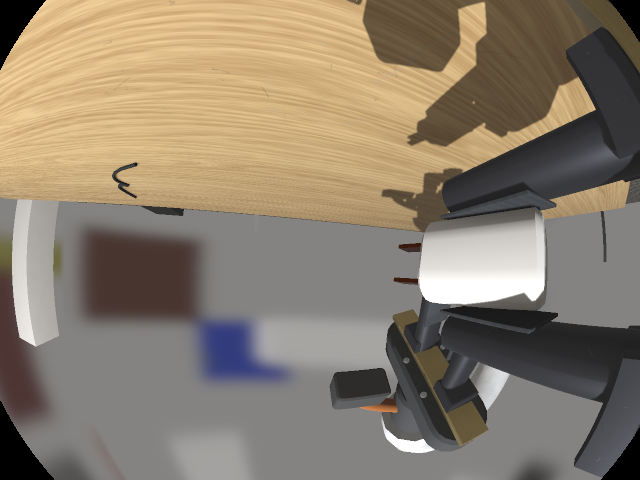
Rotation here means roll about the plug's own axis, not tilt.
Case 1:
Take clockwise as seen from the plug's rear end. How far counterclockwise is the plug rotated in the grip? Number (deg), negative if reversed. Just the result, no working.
-12
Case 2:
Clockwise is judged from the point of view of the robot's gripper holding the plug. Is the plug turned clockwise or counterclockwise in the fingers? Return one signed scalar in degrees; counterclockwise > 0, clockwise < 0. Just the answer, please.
-12
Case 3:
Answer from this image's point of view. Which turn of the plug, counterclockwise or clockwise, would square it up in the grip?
counterclockwise
